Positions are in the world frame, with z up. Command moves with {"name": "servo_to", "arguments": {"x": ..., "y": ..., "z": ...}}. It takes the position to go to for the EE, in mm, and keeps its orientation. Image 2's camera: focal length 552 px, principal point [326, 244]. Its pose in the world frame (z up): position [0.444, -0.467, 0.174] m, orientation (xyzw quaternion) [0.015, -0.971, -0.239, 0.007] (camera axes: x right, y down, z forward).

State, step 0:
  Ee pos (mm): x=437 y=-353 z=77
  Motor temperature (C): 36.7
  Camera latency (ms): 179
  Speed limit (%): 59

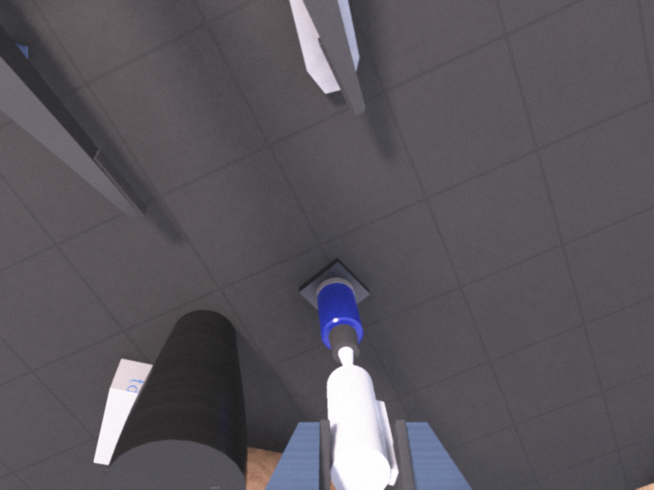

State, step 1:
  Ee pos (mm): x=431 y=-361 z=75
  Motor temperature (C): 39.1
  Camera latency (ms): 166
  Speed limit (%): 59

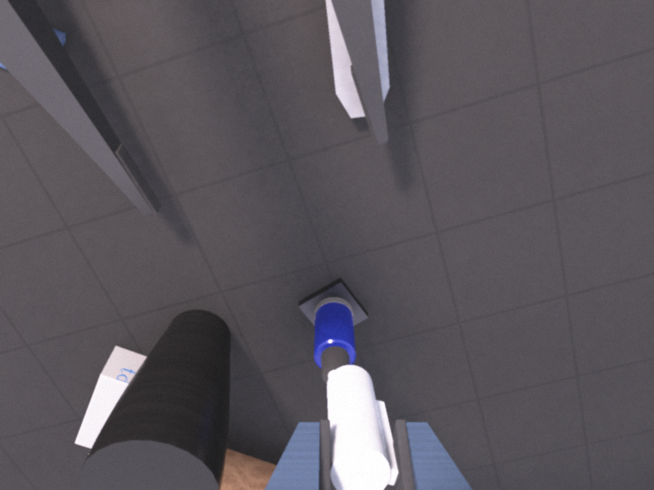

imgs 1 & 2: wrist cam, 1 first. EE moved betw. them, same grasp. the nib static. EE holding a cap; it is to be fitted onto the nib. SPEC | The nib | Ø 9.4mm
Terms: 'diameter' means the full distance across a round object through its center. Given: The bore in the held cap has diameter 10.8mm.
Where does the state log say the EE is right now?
x=431 y=-361 z=75
